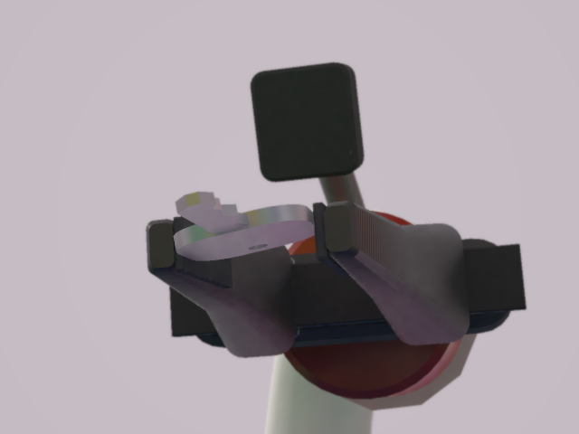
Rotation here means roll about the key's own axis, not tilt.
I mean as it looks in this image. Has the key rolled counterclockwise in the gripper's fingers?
Yes

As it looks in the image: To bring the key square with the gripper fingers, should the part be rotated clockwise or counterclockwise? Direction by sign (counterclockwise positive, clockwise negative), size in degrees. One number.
-8

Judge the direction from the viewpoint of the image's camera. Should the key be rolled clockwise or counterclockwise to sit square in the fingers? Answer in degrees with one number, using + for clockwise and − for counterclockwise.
8

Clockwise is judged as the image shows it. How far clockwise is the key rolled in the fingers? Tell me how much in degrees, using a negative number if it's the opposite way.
-8
